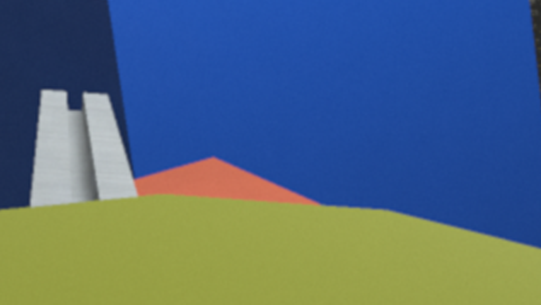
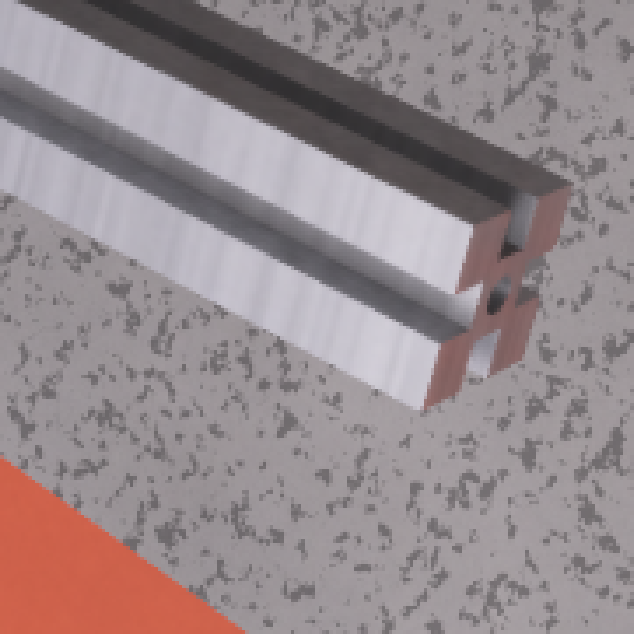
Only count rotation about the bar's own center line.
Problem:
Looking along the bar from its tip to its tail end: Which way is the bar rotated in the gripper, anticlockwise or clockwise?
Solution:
anticlockwise
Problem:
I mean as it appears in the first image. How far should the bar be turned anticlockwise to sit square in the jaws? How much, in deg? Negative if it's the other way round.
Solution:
5
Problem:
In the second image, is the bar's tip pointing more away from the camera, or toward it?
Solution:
toward
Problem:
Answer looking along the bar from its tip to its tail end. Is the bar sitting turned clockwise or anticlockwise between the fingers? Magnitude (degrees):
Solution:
anticlockwise, 5 degrees
